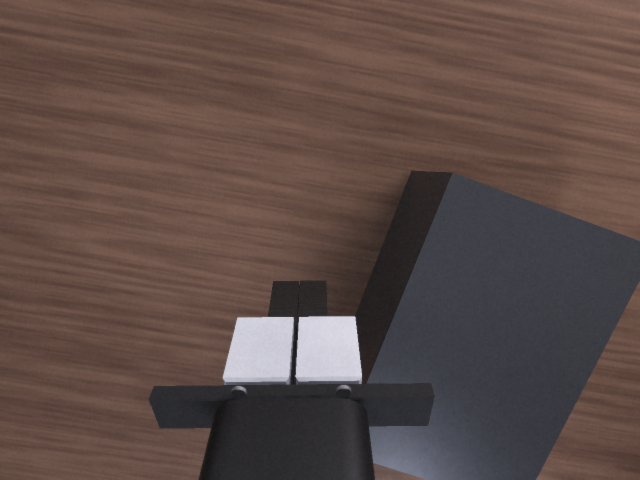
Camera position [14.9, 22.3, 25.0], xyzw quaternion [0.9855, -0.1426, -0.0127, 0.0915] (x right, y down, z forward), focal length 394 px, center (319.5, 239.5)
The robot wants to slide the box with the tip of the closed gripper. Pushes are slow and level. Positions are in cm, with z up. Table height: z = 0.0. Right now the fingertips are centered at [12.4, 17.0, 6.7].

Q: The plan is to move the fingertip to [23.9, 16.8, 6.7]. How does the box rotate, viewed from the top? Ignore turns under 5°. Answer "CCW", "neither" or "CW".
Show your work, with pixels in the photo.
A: The push goes from [300, 287] to [537, 226].
In the photo, it goes mostly right.
The center of mass is at [460, 322]. Projected to the push's height, it's at [480, 345].
The push's line passes above the center of mass.
Pushing right, above the center of mass, turns it clockwise.
Answer: CW

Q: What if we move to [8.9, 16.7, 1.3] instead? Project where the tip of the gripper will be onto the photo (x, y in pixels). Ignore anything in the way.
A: [251, 281]

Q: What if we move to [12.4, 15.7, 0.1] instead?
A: [311, 276]
